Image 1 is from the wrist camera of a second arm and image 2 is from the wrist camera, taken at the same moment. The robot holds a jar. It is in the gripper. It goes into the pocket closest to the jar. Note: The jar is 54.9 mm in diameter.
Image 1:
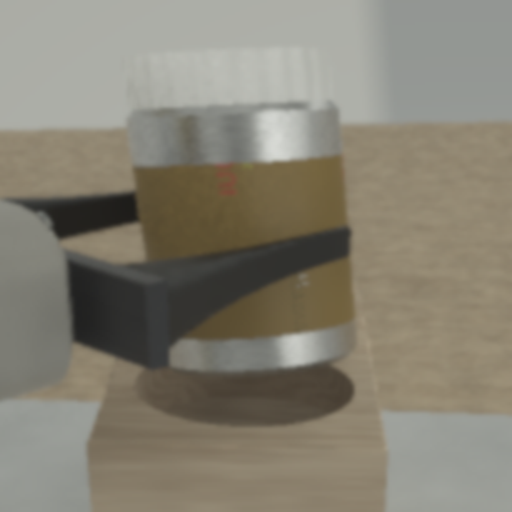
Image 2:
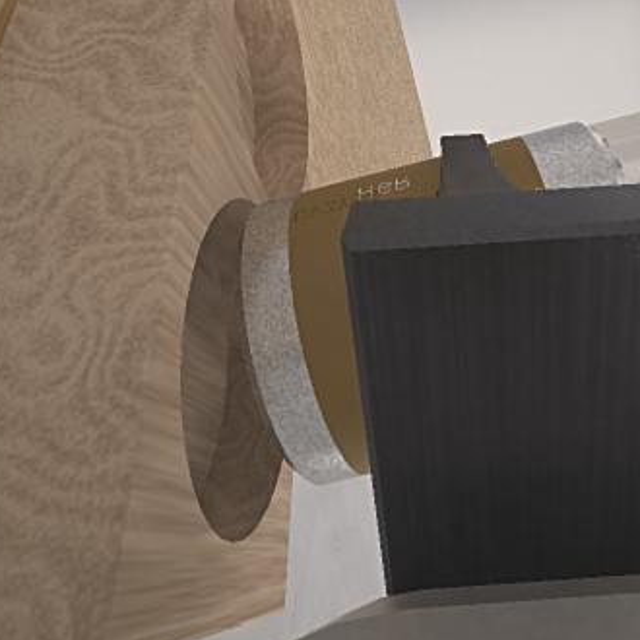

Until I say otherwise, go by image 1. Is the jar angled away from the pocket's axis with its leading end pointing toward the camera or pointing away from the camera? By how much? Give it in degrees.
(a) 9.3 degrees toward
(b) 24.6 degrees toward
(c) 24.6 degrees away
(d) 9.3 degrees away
a
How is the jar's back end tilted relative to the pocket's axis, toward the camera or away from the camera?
away
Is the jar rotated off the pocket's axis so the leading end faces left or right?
right
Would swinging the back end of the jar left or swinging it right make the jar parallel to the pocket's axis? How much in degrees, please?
right, 6.0 degrees
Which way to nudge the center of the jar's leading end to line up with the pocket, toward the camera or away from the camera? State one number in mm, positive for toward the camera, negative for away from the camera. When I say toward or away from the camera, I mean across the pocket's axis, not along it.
+4.5
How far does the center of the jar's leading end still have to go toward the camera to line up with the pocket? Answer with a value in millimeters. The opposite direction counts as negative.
+4.5
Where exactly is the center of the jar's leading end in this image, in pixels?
(260, 357)
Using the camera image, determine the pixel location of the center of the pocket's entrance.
(246, 384)
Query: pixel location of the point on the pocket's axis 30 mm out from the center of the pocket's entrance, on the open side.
(245, 278)
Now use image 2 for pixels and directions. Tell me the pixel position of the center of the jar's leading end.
(292, 339)
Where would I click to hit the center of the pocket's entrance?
(251, 359)
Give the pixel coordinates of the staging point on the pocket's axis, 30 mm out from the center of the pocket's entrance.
(411, 350)
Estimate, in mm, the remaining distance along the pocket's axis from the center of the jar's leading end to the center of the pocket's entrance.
6.4 mm
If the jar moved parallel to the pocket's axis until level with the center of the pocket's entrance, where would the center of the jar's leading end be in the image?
(259, 341)
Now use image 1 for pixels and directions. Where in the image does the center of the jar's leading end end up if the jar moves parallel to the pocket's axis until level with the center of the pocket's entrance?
(260, 379)
